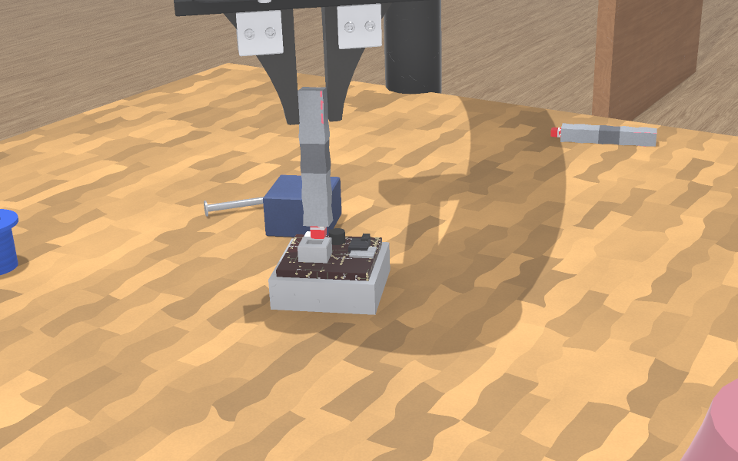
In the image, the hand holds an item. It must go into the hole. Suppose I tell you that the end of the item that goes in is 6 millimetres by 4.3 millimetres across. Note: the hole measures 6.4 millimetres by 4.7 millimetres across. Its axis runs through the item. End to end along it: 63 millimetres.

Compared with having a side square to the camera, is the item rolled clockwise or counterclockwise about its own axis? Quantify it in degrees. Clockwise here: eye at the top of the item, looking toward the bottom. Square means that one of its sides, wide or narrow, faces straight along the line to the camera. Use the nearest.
Can't tell exactly from this view: somewhere between 34° clockwise and 1° clockwise. A closer look or another angle would help.

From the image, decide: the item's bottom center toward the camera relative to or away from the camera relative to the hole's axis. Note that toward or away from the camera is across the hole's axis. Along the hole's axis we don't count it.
toward

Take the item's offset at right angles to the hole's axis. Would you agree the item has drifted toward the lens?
Yes

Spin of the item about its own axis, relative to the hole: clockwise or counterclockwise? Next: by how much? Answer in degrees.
Can't tell exactly from this view: probably between 26° clockwise and 7° counterclockwise. A closer look or another angle would help.

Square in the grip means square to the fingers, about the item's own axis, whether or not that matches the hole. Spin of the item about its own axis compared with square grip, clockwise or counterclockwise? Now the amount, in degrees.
Hard to tell from this view: somewhere between 29° clockwise and 4° counterclockwise. I'd look again from closer, or from another side.

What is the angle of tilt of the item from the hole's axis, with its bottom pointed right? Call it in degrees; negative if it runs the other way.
-1

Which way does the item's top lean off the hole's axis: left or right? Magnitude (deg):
right, 1°

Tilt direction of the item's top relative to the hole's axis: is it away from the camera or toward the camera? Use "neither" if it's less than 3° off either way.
away

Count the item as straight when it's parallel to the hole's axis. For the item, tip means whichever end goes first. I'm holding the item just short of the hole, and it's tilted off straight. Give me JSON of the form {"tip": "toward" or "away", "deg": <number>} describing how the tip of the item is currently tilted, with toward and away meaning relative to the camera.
{"tip": "toward", "deg": 5}
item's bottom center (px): [318, 237]
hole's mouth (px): [314, 241]
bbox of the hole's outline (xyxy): [306, 239, 323, 244]
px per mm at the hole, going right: 2.3
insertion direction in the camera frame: [0.03, 0.92, 0.40]
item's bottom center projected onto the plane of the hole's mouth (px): [319, 249]
